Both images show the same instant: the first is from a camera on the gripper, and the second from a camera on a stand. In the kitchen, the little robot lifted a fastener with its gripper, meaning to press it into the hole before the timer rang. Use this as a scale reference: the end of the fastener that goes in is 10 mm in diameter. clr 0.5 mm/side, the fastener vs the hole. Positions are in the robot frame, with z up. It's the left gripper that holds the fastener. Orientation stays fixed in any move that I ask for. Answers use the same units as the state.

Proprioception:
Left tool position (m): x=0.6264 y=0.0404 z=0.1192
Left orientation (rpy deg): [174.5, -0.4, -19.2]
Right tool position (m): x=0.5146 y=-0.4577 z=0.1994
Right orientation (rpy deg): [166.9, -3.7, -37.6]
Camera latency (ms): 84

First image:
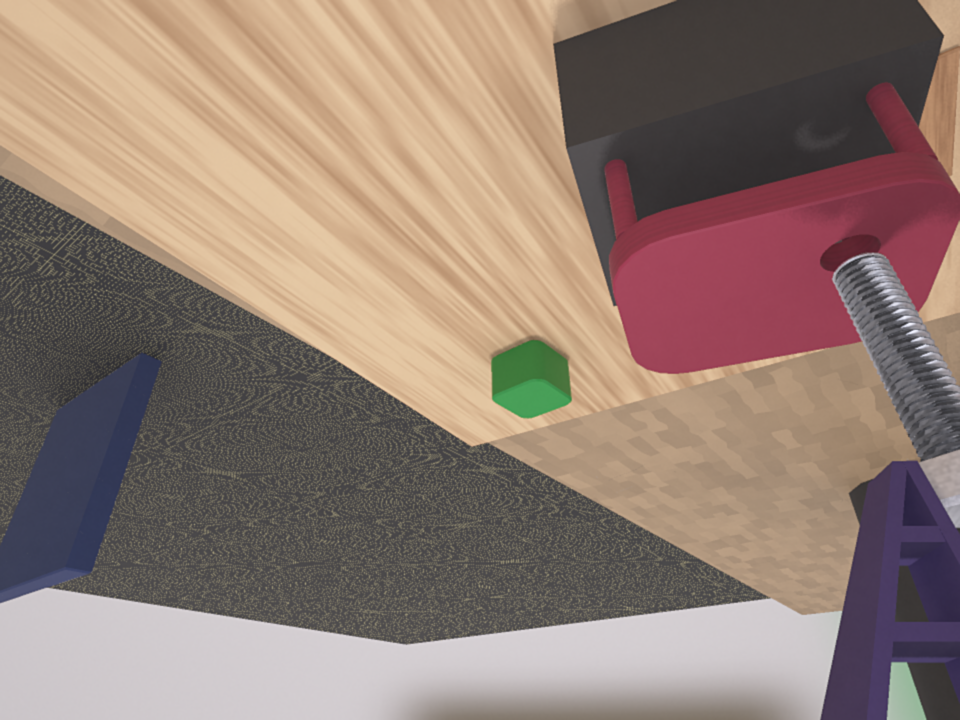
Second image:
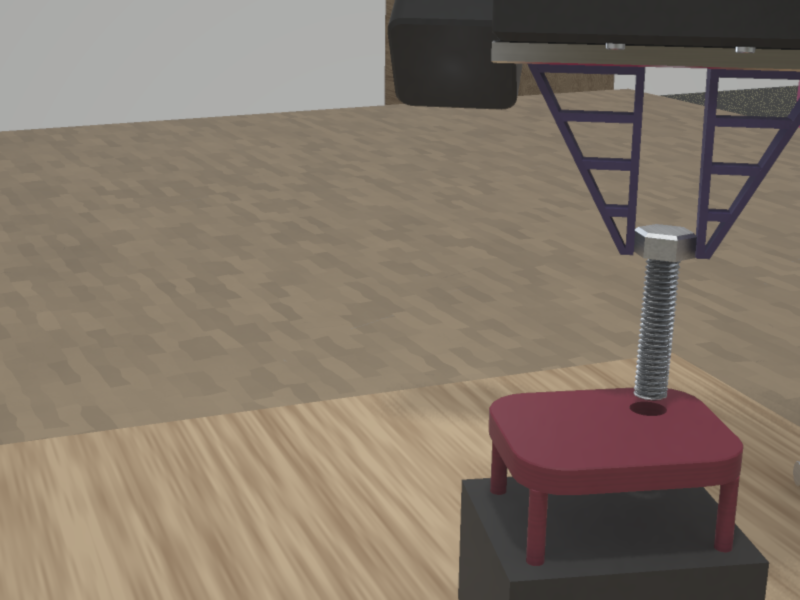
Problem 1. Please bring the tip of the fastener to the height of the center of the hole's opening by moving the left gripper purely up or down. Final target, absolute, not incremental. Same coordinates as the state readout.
x=0.6264 y=0.0404 z=0.1150
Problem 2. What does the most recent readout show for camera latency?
84 ms
